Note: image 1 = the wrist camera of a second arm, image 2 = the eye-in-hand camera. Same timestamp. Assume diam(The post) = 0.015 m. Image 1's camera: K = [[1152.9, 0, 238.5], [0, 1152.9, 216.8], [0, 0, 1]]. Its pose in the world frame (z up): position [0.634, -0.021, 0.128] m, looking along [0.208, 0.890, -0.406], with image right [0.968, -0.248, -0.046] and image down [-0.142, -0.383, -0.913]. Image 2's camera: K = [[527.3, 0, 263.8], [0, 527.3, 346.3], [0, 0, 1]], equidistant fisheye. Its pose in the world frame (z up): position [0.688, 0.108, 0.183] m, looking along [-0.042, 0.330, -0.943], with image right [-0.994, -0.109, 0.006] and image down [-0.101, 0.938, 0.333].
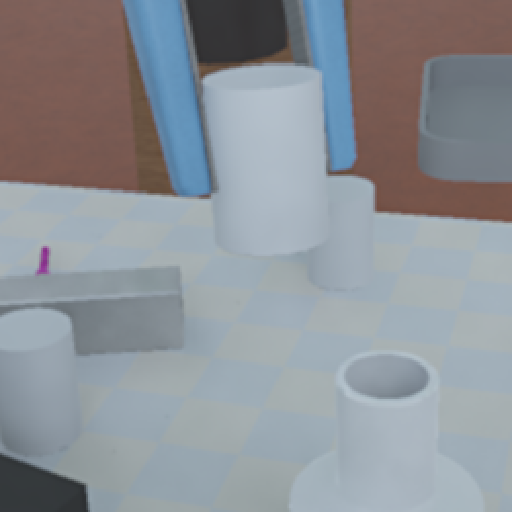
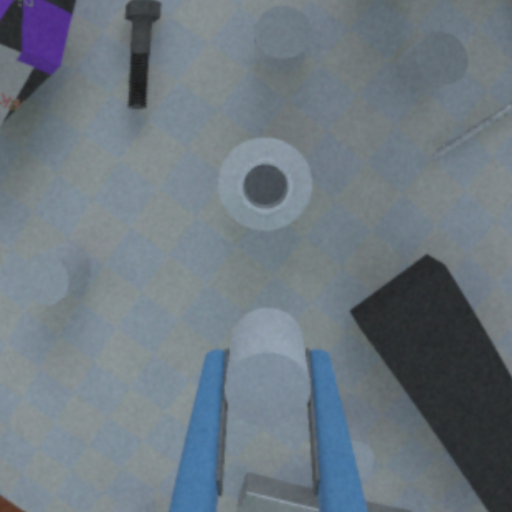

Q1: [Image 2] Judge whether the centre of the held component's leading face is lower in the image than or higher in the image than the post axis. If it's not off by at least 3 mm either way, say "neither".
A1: lower
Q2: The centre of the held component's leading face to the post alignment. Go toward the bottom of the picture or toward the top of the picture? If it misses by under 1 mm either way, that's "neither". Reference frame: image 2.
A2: up
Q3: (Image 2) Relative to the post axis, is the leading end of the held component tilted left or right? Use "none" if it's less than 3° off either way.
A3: none
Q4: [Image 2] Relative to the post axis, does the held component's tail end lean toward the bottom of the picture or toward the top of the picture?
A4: down
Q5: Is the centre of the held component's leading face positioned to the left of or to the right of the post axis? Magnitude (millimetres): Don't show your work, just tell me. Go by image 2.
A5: 0 mm
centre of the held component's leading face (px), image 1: (271, 237)
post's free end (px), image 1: (386, 376)
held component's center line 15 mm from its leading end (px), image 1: (266, 154)
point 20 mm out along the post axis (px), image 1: (387, 251)
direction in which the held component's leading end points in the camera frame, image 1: [0.07, 0.95, 0.32]
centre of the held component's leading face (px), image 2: (267, 340)
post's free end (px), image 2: (265, 186)
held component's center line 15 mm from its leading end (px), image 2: (267, 365)
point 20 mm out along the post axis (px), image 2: (266, 189)
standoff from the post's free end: 4 mm
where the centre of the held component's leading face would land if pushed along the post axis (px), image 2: (267, 335)
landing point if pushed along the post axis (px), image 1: (272, 260)
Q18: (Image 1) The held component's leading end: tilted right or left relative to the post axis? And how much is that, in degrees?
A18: right, 2°
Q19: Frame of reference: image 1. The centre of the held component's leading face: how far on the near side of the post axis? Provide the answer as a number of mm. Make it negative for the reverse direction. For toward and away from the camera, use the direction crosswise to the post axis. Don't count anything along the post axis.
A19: -39
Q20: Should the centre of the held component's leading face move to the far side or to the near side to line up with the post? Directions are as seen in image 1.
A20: near side
